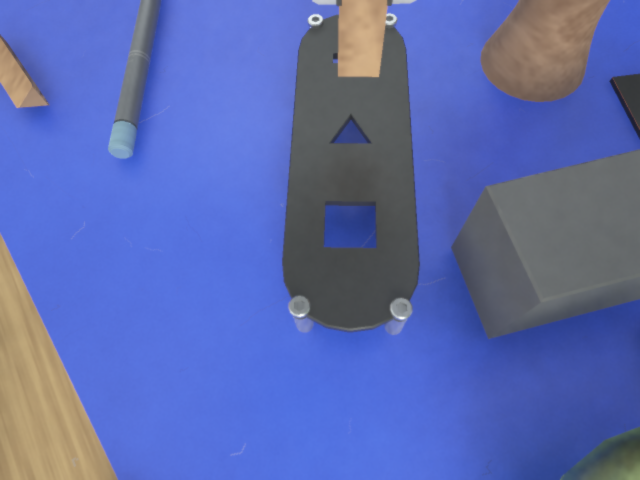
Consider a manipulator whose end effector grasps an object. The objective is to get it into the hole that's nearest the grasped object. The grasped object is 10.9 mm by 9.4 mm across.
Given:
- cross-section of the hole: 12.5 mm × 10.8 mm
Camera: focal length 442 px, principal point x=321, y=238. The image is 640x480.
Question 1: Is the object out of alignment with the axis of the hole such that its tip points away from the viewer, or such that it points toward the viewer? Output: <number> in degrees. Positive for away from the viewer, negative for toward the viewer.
-1
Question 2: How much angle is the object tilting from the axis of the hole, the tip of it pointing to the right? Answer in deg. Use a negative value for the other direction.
-1
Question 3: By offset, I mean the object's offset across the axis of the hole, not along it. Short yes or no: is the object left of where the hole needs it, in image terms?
No
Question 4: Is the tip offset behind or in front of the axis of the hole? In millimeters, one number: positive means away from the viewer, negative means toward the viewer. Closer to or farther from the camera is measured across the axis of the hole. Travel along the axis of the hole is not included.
6.6
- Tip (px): x=358, y=69
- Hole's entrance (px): x=351, y=132
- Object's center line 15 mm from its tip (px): x=361, y=20
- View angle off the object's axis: 47°
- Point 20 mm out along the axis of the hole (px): x=352, y=84
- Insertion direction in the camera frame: [0.04, 0.42, 0.91]
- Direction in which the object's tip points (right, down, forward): [0.02, 0.43, 0.90]
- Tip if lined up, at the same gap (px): x=352, y=87
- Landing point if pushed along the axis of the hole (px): x=356, y=115
